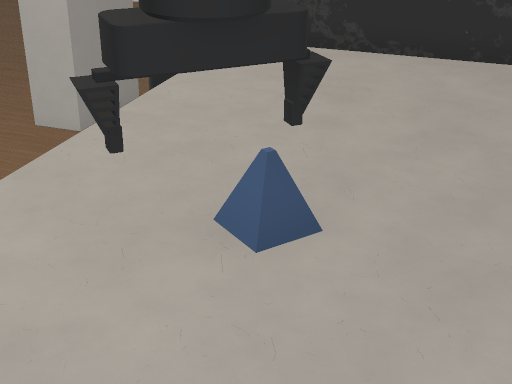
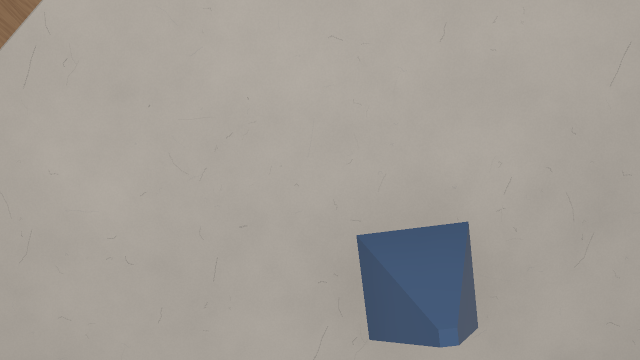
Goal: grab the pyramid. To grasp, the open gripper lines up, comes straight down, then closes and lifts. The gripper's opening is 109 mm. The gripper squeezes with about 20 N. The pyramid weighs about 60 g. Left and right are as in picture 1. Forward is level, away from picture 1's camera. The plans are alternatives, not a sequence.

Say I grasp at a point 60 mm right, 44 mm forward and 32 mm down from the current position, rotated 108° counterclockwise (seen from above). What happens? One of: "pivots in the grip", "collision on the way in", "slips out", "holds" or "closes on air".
closes on air

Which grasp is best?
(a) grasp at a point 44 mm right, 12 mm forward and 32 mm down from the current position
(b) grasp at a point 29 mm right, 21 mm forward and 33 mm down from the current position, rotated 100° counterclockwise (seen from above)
(b)

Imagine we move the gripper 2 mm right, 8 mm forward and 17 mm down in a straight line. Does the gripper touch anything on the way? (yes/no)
no

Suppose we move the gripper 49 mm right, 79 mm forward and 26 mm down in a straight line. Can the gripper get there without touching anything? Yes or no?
Yes
